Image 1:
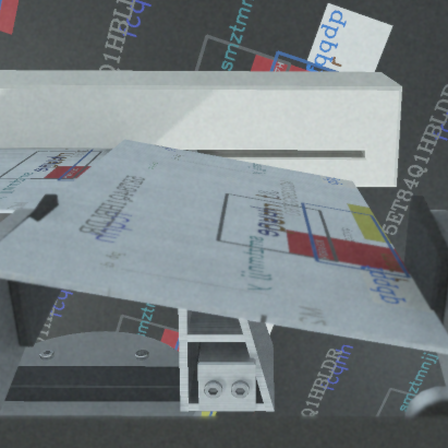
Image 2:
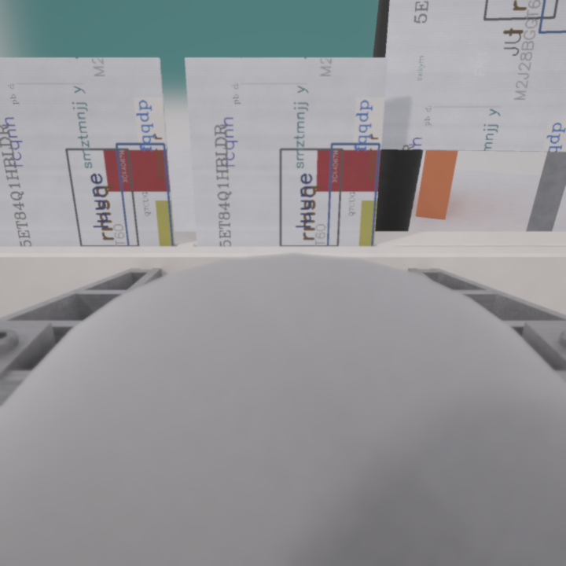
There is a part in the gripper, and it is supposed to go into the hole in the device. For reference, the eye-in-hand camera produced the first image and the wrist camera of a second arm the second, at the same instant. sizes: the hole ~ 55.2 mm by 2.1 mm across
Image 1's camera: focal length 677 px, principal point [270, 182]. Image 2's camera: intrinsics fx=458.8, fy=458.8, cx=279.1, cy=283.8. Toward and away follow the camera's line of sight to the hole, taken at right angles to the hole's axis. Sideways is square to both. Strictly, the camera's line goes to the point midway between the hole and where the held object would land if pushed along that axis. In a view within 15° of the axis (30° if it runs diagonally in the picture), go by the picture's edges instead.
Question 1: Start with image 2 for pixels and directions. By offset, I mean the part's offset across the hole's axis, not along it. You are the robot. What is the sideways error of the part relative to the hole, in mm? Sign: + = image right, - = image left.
-7.1 mm
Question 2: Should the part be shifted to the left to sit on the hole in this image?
No
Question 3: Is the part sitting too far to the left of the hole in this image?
Yes
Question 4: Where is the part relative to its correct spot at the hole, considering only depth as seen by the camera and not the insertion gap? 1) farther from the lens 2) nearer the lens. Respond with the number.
1
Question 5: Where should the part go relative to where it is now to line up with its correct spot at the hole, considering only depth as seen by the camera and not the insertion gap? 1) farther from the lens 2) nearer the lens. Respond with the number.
2
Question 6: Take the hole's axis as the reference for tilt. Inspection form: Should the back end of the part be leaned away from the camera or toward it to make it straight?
The back end should be leaned 2.9° toward the camera.
